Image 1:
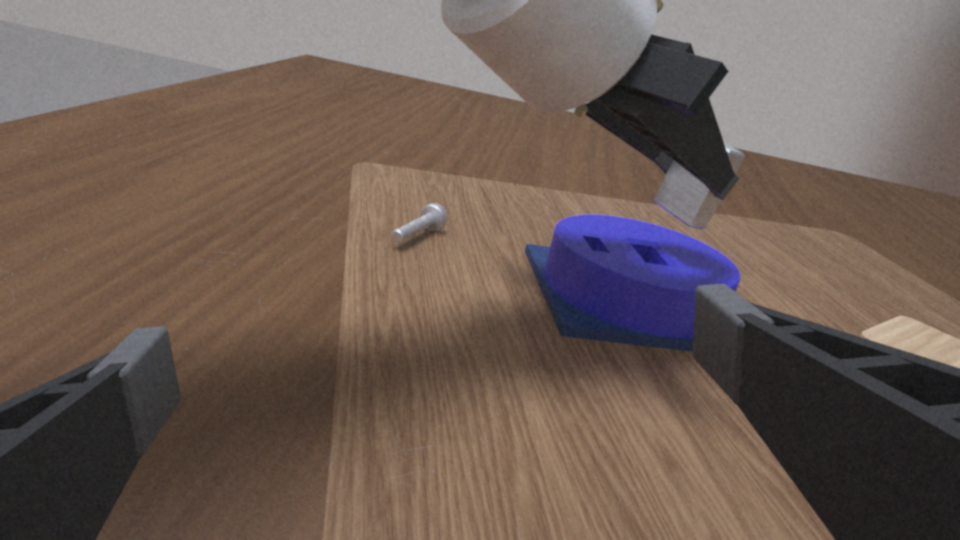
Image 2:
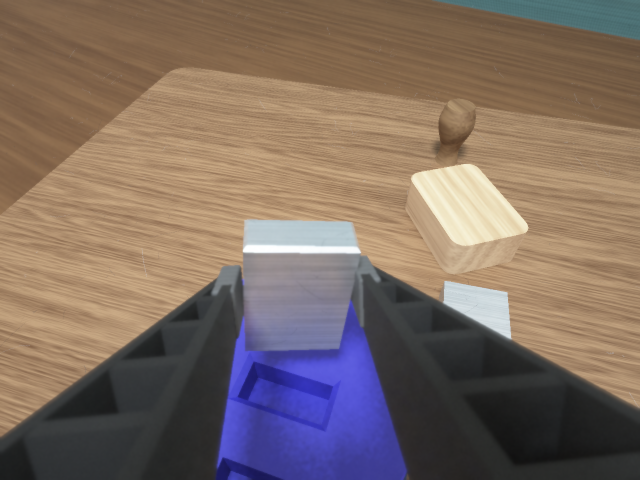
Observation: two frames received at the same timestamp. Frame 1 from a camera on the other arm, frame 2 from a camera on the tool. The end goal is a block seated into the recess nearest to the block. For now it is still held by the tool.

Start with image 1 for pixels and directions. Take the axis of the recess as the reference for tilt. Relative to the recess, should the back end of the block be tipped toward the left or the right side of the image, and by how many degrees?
Toward the left side, 9 degrees

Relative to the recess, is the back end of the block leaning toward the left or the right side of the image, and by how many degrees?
Toward the right side, 9 degrees

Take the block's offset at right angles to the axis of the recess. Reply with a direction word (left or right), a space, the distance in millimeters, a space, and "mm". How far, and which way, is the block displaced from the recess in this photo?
right 7.0 mm

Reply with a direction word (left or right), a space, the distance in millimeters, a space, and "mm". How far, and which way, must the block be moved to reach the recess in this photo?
left 7.0 mm

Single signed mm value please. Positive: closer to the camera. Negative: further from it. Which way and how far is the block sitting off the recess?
-3.2
